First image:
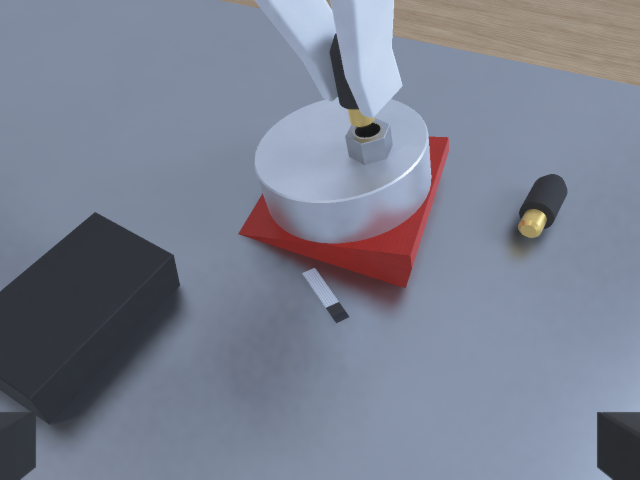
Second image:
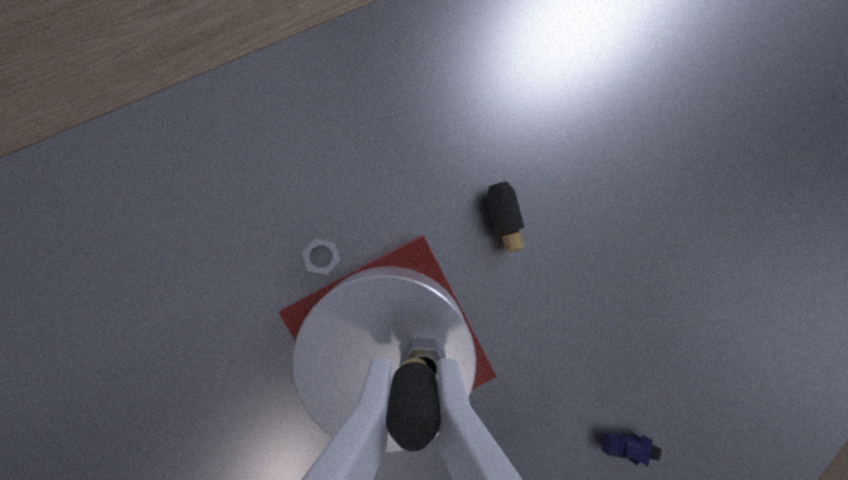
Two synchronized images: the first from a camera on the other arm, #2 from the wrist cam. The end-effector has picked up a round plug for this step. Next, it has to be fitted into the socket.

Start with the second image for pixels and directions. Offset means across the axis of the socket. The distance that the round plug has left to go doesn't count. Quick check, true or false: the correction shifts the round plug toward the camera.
False

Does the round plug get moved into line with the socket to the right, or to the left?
right
